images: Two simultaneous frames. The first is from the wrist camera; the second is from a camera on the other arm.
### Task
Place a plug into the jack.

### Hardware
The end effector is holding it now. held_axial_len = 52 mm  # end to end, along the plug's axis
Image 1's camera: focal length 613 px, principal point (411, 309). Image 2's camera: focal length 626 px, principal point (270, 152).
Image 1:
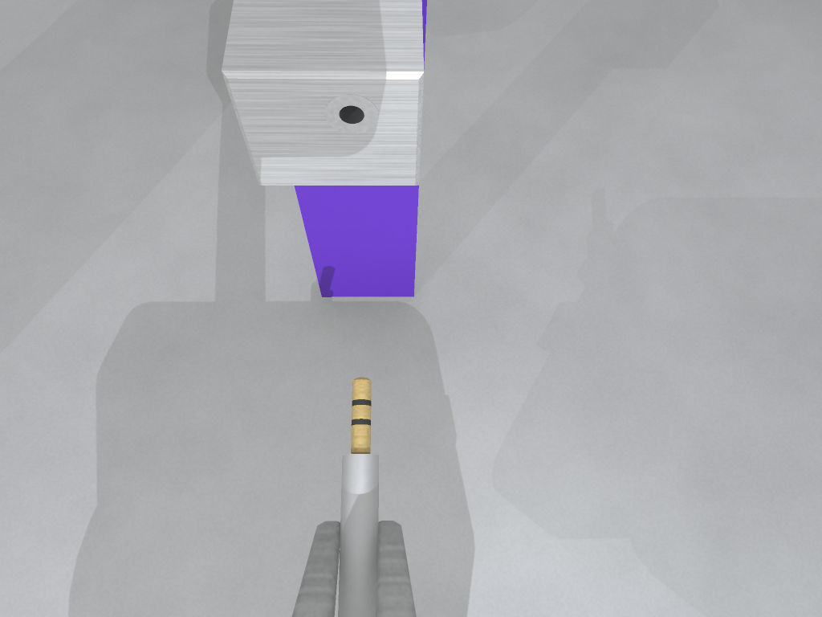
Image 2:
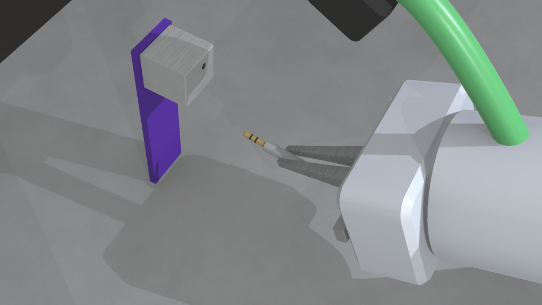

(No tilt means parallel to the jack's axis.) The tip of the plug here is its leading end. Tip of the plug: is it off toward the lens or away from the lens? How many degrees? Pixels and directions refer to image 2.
Toward the lens, 5°
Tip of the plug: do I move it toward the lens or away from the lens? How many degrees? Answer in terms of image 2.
Away from the lens, 5°
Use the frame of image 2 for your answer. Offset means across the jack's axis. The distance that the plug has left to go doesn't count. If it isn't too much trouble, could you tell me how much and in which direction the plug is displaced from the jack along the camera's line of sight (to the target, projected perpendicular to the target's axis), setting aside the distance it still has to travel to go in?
31.5 mm away from the camera
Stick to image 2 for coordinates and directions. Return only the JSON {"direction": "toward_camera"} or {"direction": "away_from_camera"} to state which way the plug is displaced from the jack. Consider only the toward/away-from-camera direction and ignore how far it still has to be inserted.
{"direction": "away_from_camera"}
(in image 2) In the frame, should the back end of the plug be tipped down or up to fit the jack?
up
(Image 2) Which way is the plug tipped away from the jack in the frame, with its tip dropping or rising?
rising
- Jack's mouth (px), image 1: (351, 114)
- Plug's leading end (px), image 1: (361, 378)
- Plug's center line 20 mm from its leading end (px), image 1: (360, 491)
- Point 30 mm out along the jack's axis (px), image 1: (344, 295)
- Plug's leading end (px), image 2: (244, 133)
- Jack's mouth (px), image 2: (203, 66)
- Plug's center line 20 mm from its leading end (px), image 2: (274, 150)
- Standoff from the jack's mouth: 26.8 mm
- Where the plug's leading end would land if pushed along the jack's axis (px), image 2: (204, 113)
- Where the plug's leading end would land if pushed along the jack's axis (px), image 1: (365, 254)
